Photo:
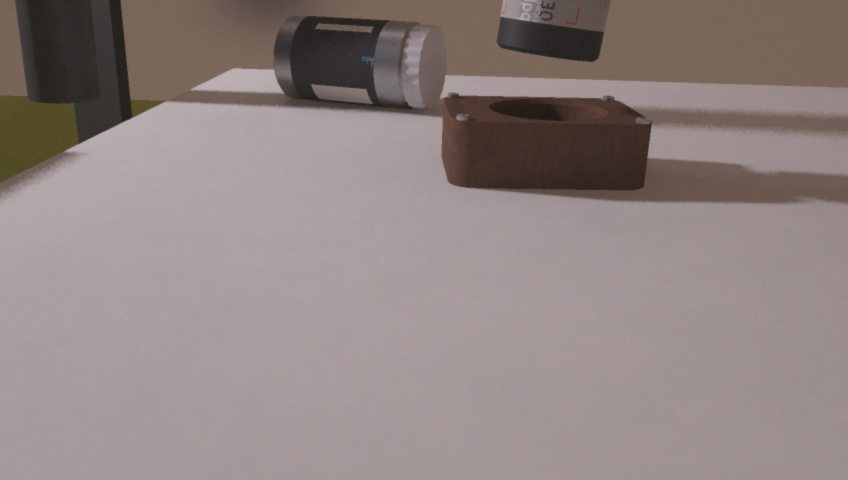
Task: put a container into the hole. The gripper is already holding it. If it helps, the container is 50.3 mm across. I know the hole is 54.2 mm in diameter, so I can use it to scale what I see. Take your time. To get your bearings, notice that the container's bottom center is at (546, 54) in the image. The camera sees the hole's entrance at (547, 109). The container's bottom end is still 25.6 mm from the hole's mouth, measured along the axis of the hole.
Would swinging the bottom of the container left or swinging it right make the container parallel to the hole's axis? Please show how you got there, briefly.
Bottom at (546, 54)
20 mm back along its center line: (554, 11)
If it were straight, that would be at (549, 11)
The difference has a component of 4.4 px right
At about 2.11 px/mm, that's 4.4 / 2.11 = 2.1 mm
Its tail end leans asin(2.1 / 20) = 6° that way, so its bottom points left
Answer: right
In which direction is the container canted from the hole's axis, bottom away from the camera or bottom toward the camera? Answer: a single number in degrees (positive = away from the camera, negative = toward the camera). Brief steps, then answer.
If it were straight, the container would be seen about 84° from end-on
It's seen about 87° from end-on
Its tail end leans 87 - 84 = 3° away from the camera, so its bottom points toward the camera
Answer: -3
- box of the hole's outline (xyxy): [492, 99, 603, 120]
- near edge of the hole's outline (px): (547, 119)
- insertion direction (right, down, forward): [-0.03, 0.94, 0.34]
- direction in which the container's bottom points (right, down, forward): [-0.14, 0.95, 0.29]
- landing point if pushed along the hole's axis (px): (542, 106)
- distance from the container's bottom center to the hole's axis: 7.8 mm
